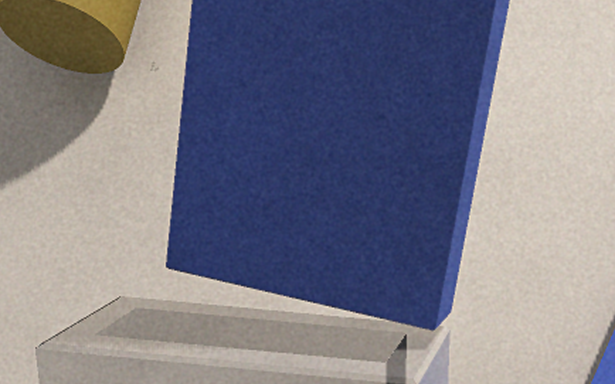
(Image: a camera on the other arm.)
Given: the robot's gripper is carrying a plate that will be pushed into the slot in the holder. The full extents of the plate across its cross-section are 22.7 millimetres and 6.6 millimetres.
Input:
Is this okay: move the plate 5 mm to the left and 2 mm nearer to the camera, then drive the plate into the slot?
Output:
No. Tilt the plate's rear end 9° to the left, pivoting on its tip. Then make that move, and slide it straight in.
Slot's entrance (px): (255, 333)
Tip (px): (312, 292)
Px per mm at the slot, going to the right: 12.6
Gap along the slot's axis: 3 mm
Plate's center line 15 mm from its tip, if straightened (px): (309, 108)
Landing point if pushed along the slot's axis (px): (312, 324)
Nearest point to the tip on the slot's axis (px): (253, 301)
